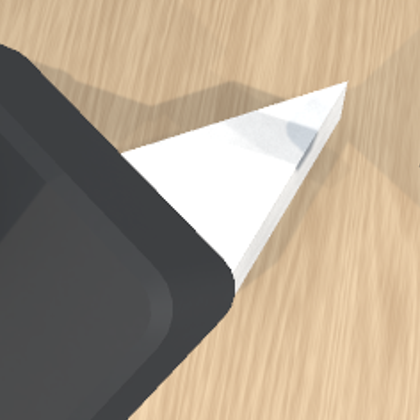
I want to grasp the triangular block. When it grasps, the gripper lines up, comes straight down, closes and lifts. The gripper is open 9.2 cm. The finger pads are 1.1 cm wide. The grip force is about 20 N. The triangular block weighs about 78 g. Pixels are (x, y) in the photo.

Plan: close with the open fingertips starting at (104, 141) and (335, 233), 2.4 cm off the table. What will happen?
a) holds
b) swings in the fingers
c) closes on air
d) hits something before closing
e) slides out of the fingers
a
